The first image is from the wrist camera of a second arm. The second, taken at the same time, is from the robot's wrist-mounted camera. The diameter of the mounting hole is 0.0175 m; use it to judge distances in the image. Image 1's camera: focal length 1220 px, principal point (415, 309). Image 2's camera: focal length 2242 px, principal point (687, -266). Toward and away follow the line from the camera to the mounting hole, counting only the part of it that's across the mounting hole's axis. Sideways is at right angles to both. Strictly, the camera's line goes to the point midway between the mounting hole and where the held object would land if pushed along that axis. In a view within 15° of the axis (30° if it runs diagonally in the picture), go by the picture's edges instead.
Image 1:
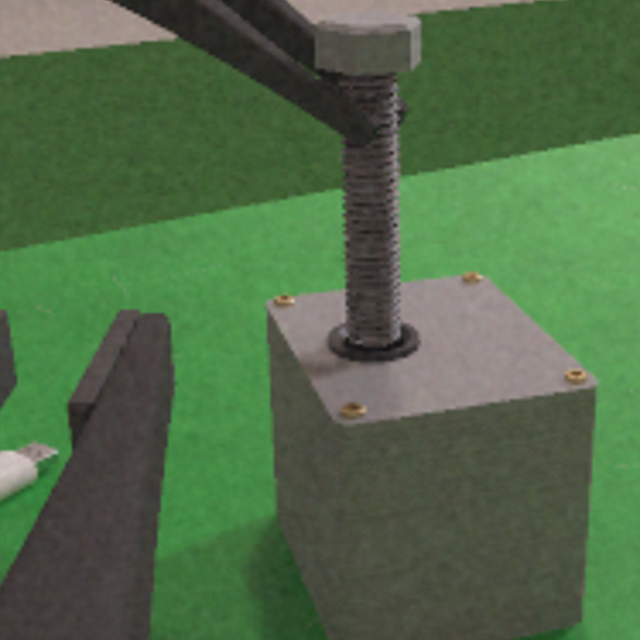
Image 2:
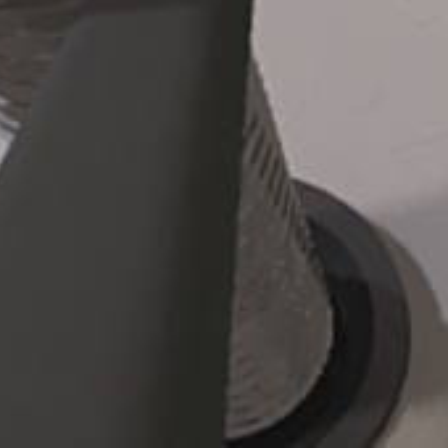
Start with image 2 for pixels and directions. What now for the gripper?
It's lined up and straight, so push it straight in.
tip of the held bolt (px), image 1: (373, 336)
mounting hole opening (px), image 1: (373, 336)
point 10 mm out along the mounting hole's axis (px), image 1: (373, 303)
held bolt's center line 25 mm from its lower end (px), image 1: (372, 252)
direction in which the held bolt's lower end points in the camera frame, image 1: [0.00, 0.92, 0.38]
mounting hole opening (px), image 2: (226, 338)
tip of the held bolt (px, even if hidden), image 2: (226, 337)
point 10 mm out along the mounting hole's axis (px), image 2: (202, 282)
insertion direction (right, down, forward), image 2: [0.00, 0.60, 0.80]
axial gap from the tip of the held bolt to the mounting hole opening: 0 mm
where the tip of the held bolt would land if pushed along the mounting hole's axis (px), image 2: (227, 338)
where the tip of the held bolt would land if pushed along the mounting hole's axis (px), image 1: (373, 336)
